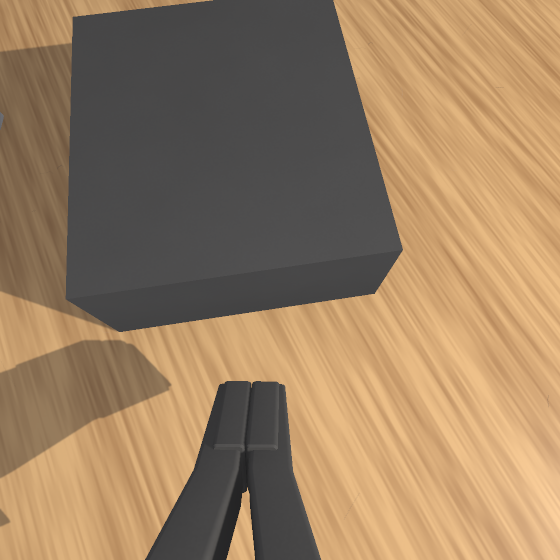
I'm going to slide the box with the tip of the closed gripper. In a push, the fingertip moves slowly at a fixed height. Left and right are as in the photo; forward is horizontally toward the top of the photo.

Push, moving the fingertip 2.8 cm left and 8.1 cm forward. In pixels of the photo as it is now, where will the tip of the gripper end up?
(183, 182)

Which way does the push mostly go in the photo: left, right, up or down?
up

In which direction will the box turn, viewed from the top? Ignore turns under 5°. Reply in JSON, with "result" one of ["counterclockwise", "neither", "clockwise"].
{"result": "clockwise"}

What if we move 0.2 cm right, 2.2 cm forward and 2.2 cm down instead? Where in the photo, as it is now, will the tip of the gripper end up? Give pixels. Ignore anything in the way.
(262, 348)

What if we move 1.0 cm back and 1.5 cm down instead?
(255, 436)

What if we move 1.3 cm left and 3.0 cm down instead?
(223, 408)

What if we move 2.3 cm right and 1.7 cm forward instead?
(323, 350)

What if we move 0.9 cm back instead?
(252, 432)

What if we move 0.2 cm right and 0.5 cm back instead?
(258, 420)
